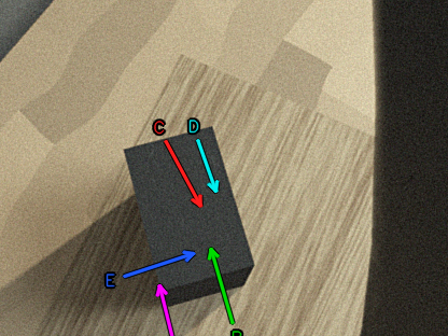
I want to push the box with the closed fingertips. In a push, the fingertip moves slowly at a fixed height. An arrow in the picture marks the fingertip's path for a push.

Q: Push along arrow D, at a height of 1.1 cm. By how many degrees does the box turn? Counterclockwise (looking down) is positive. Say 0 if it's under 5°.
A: -12
